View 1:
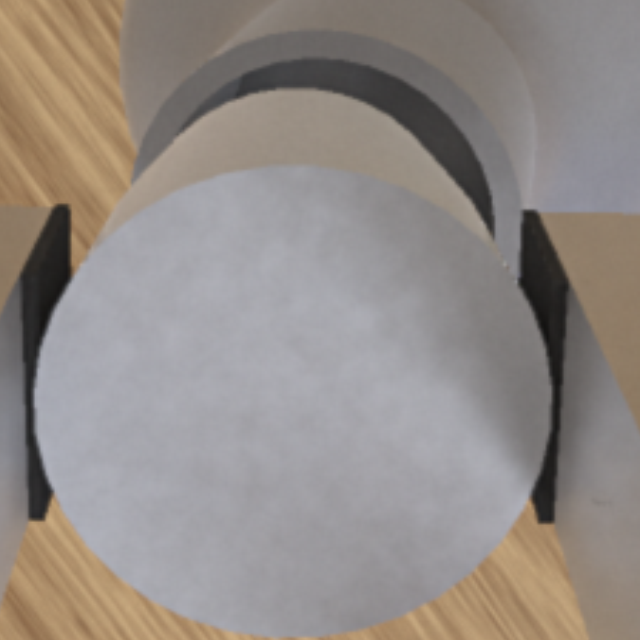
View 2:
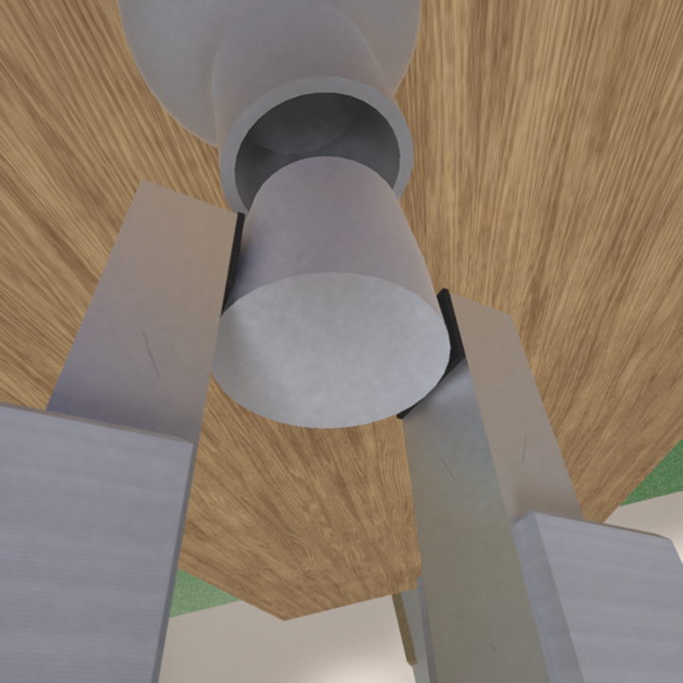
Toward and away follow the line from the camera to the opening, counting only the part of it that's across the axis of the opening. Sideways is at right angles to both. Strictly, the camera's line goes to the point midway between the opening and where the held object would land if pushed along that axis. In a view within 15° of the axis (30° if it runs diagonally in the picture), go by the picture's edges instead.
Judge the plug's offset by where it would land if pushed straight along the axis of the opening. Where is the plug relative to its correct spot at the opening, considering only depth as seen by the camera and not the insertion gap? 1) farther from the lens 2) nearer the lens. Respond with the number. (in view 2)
1
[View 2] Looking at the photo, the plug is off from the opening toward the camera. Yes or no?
No
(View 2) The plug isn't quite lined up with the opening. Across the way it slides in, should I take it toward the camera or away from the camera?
toward
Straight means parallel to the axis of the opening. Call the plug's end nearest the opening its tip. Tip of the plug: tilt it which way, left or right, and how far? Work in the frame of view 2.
8° to the left
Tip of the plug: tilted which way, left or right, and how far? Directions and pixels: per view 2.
8° to the right
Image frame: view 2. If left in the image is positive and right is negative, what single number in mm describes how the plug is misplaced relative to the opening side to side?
+1.4 mm
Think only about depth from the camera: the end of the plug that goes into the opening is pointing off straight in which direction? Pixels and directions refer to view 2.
Away from the camera
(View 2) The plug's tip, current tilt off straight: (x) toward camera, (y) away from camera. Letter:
y
